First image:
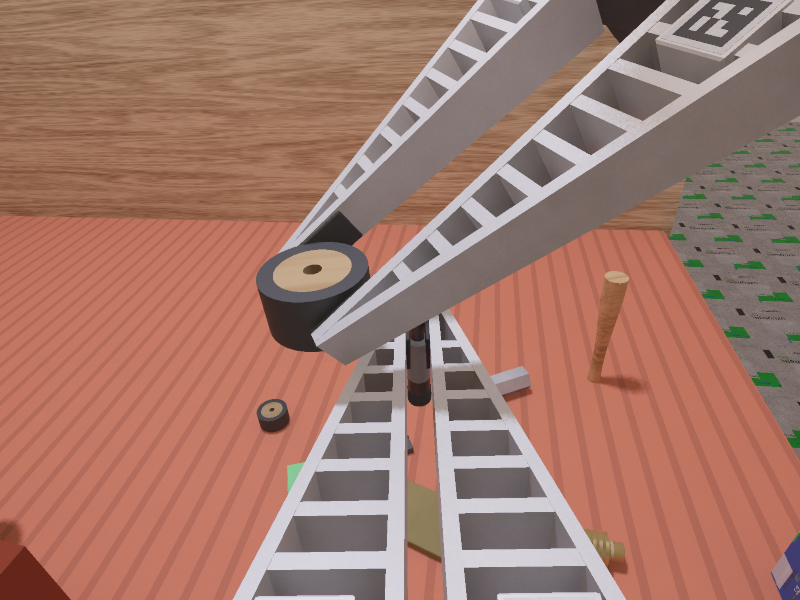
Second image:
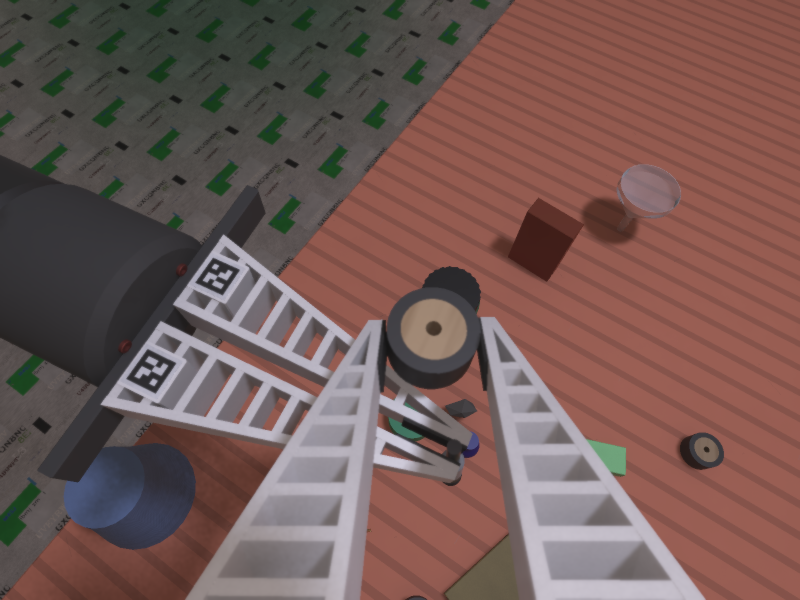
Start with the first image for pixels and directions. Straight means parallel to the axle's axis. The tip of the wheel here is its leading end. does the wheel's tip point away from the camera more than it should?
no
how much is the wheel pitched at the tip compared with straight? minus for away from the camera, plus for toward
+5°
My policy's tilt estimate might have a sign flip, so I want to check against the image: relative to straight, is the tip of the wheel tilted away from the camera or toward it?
The tip is tilted toward the camera.
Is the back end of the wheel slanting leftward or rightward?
It slants leftward.
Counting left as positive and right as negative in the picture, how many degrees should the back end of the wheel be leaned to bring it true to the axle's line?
-2°
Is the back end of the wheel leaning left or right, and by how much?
Left, 2°
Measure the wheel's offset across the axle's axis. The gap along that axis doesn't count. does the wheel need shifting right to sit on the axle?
yes
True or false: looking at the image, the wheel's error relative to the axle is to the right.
False
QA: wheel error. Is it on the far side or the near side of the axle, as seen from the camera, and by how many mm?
Near side, 17.2 mm
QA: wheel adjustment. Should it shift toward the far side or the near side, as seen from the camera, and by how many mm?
Far side, 17.2 mm
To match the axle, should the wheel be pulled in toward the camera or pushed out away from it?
Pushed out
